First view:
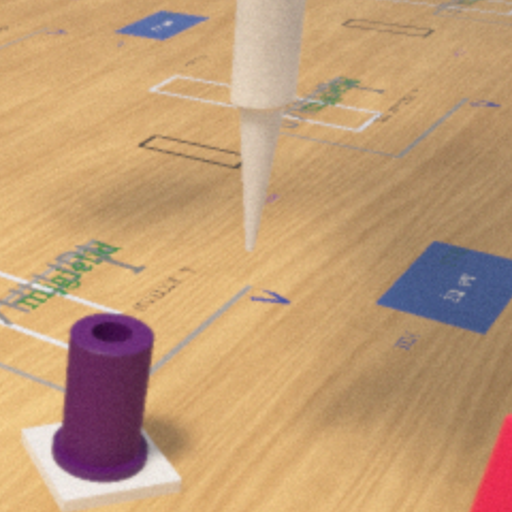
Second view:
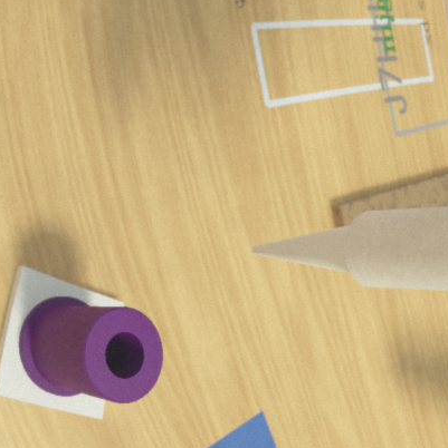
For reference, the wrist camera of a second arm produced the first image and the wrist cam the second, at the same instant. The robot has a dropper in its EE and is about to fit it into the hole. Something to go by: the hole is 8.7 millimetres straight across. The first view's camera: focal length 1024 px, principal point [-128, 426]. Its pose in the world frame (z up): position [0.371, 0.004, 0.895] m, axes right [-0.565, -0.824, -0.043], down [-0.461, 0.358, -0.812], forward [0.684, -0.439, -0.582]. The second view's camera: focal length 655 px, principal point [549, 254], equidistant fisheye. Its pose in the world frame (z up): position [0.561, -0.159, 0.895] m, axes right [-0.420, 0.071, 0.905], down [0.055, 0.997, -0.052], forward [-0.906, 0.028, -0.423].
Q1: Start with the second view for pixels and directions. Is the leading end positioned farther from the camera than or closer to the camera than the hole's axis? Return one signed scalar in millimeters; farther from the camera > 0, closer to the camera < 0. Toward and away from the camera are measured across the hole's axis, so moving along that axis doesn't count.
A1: +16.1
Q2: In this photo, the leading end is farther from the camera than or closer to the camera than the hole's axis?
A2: farther
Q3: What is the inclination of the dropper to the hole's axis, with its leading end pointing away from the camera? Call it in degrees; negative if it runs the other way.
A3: +4
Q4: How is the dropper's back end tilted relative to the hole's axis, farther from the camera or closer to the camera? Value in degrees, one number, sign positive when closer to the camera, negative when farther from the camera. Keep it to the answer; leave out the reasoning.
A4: +4
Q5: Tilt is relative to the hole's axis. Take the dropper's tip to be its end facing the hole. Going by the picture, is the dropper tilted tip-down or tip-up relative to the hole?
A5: tip-up
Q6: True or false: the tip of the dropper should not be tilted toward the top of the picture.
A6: True
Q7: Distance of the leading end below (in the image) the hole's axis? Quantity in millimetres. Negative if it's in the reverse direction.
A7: -19.1
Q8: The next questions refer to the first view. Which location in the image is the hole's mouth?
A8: [111, 332]
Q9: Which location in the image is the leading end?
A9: [249, 249]
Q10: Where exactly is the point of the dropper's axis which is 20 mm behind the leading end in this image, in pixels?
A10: [258, 152]
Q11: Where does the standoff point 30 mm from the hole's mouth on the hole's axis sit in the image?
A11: [125, 201]
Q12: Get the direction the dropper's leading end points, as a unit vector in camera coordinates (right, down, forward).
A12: [0.12, 0.83, 0.55]
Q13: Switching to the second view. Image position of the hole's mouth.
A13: [125, 355]
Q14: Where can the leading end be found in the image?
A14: [255, 249]
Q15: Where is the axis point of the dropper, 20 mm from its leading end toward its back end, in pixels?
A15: [327, 249]
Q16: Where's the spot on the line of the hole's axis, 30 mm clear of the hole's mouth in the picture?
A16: [213, 366]
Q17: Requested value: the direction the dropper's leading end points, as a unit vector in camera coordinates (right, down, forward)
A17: [-0.87, 0.00, 0.49]
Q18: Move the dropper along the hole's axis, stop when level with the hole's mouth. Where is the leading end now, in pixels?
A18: [192, 255]
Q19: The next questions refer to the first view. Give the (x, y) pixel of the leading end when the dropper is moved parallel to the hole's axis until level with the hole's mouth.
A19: [232, 340]
